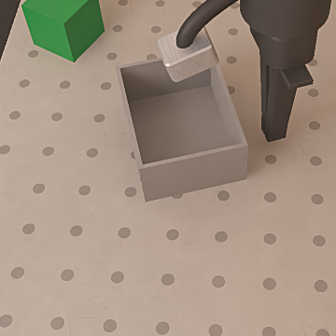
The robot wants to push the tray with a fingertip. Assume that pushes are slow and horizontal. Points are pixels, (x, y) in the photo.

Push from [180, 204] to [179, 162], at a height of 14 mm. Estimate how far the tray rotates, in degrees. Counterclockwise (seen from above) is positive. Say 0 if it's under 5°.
0
